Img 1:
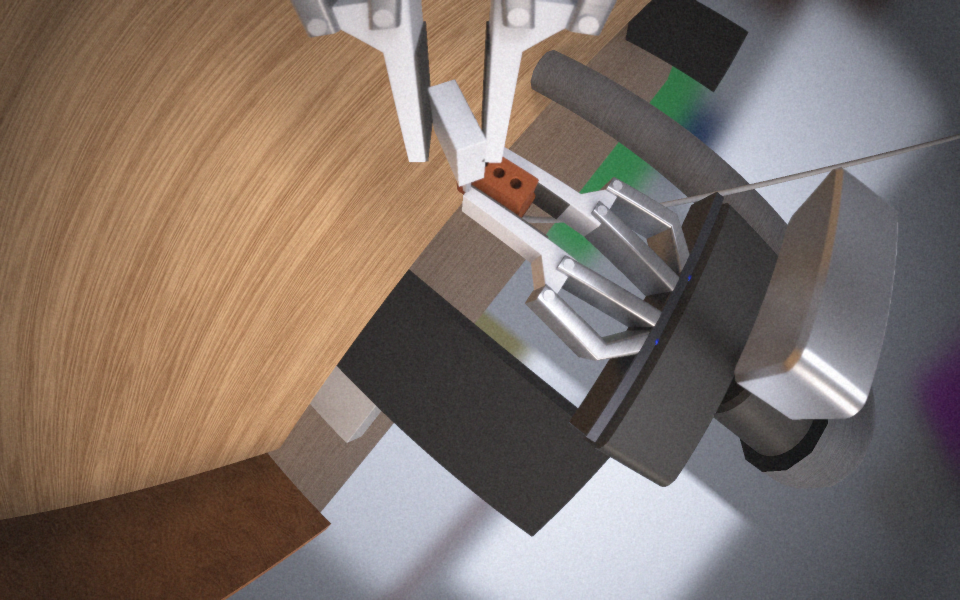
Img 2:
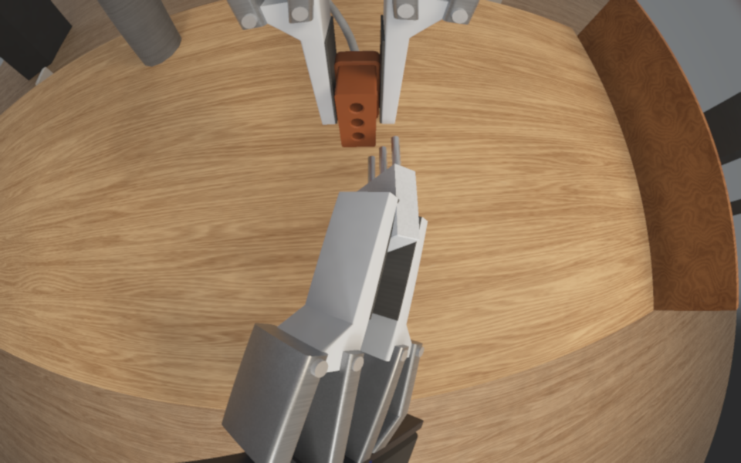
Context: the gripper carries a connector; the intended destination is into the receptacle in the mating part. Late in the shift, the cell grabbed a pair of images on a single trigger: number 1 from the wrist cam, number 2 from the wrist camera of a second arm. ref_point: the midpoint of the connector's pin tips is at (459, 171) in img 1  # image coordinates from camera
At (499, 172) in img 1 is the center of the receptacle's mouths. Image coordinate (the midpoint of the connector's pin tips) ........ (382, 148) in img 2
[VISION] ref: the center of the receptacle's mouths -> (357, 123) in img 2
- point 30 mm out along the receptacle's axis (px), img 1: (506, 133)
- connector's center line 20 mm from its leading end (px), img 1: (457, 146)
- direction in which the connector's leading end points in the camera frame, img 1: [-0.03, 0.10, 0.99]
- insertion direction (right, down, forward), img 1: [-0.03, 0.10, 0.99]
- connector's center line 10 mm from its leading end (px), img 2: (383, 169)
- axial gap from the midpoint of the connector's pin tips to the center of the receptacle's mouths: 3 mm
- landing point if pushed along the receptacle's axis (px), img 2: (382, 143)
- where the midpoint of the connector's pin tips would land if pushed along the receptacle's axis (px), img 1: (459, 174)
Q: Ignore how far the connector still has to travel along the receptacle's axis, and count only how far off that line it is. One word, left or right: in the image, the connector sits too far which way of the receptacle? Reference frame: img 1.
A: left
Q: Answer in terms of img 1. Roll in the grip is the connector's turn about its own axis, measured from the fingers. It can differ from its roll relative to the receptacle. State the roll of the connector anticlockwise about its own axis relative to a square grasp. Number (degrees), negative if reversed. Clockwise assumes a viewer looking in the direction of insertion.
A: 23
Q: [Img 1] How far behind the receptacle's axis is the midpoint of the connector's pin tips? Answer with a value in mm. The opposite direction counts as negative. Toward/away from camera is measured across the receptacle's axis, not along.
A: -2
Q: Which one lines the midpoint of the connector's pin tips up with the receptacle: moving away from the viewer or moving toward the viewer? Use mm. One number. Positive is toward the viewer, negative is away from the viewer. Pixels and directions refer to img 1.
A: -2
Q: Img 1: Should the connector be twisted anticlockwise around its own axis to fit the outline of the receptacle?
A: yes
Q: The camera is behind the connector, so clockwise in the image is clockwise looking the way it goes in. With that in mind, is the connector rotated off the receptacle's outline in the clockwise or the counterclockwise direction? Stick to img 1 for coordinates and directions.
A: It's rotated off in the clockwise direction.
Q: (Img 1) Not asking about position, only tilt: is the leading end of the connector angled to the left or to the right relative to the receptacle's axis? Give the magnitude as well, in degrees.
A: 0°
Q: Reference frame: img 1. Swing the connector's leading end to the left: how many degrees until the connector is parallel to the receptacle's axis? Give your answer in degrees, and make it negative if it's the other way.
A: 0
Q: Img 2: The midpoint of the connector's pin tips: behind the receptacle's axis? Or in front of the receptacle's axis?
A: behind
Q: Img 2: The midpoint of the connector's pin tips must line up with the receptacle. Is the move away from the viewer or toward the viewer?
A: toward
